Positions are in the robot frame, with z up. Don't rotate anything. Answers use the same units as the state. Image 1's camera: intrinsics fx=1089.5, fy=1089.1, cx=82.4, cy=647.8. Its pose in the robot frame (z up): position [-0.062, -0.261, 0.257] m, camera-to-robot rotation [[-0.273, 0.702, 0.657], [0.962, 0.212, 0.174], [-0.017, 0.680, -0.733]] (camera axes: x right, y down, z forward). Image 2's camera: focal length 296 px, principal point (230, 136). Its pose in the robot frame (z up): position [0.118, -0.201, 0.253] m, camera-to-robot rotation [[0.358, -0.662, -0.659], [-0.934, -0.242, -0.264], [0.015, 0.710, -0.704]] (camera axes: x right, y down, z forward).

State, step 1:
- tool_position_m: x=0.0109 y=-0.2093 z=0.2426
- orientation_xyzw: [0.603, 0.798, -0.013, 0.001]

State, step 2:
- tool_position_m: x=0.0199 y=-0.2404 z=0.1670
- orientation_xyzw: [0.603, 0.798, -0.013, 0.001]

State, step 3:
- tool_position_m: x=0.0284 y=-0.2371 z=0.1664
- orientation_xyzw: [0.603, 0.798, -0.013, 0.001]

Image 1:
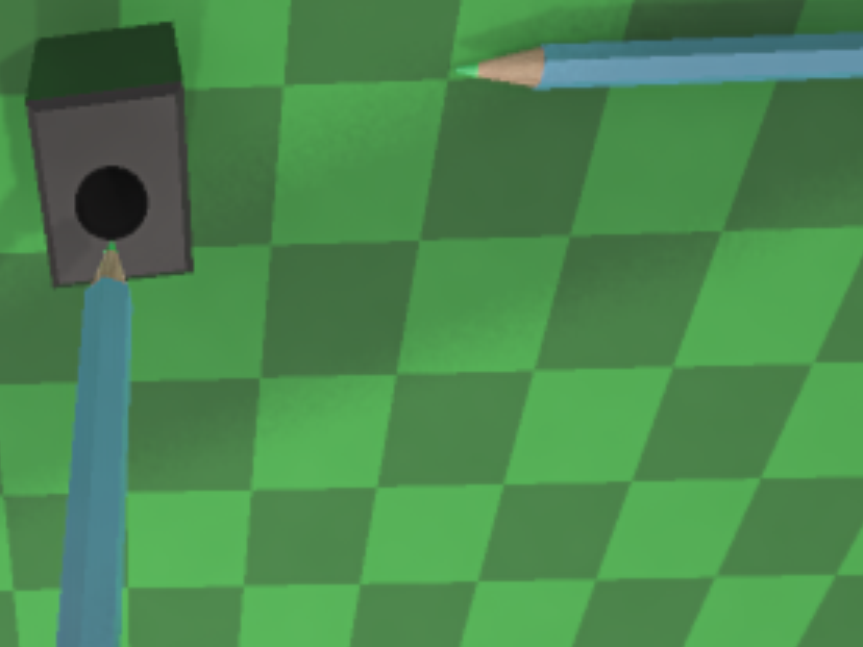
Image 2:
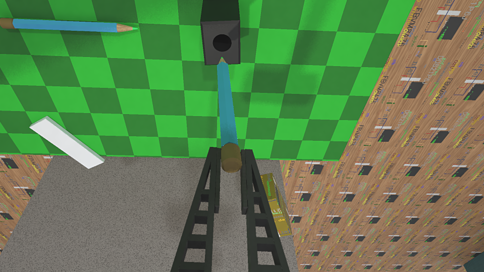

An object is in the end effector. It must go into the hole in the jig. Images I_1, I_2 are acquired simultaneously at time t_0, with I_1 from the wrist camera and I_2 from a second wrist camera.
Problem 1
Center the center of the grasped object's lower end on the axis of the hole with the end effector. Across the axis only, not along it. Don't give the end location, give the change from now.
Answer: x=0.0005 y=0.0001 z=0.0000

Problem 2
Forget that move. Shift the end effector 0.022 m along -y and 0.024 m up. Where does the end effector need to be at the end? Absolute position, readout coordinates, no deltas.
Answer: x=0.0284 y=-0.2591 z=0.1904

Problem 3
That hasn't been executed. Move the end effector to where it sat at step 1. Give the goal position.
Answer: x=0.0109 y=-0.2093 z=0.2426
